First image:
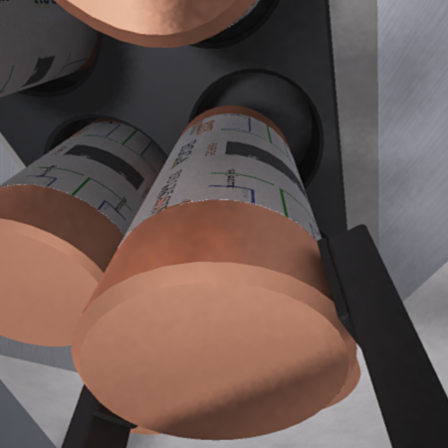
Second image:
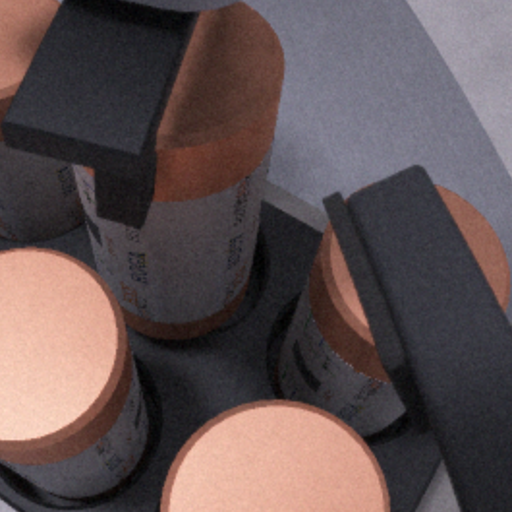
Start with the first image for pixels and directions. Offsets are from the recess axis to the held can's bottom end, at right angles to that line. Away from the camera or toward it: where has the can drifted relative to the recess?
Away from it
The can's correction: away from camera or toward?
Toward the camera.
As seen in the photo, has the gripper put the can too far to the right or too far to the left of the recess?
It has put it too far to the left.
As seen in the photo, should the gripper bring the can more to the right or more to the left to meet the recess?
It should bring it more to the right.
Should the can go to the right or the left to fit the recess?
It should go to the right.
